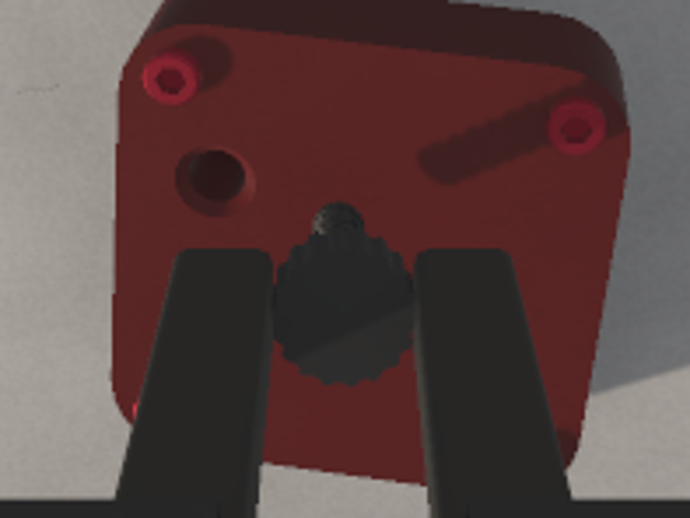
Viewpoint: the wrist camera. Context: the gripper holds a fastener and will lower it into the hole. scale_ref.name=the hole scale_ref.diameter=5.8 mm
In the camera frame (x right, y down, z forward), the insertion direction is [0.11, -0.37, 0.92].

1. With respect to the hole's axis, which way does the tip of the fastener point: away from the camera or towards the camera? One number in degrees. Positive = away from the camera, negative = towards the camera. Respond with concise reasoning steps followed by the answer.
Tip at (338, 225)
20 mm back along its center line: (343, 309)
If it were straight, that would be at (310, 349)
The difference has a component of 43.8 px towards the camera
At about 10.15 px/mm, that's 43.8 / 10.15 = 4.3 mm
Its rear end leans asin(4.3 / 20) = 12° that way, so its tip points away from the camera
So: +12

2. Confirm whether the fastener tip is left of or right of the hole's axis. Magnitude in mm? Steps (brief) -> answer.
Tip at (338, 225), hole at (214, 181)
Gap along the axis ≈ 4.4 mm
Pushed straight in, it lands at (343, 202)
Its miss has a component of 128.9 px right
Scale that way ≈ 10.16 px/mm
Offset = 128.9 / 10.16 = 12.7 mm
So: right, 12.7 mm

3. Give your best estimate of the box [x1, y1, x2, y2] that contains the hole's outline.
[186, 155, 243, 207]

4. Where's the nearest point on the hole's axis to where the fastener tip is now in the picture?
(206, 203)
